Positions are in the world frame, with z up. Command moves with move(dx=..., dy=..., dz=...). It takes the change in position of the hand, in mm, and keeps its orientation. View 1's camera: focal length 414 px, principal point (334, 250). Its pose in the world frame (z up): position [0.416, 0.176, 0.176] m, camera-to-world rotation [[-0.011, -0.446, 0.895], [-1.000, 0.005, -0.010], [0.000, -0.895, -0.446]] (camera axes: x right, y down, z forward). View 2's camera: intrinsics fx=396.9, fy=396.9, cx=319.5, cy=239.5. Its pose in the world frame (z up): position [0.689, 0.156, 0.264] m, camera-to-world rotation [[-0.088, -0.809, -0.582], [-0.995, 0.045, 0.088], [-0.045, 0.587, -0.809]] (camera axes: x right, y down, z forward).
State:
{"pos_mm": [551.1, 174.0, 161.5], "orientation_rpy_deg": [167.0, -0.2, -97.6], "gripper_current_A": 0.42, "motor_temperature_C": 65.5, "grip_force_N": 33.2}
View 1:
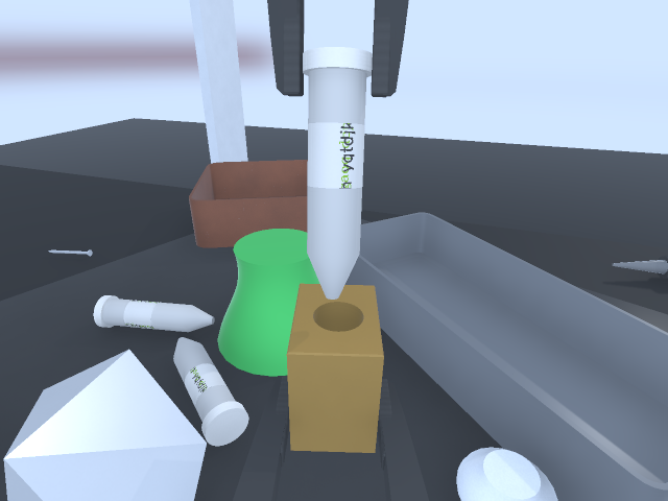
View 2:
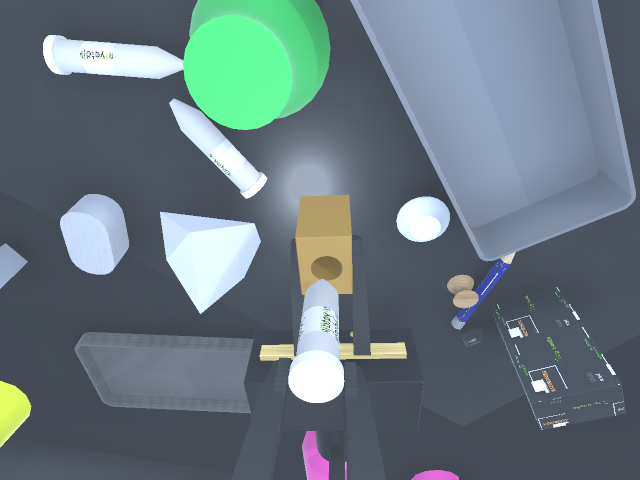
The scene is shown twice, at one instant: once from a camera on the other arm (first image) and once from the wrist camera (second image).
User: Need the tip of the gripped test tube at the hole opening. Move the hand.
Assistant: move(dx=2.2, dy=-2.2, dz=-9.5)
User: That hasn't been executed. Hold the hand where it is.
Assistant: move(dx=0.0, dy=0.0, dz=0.0)
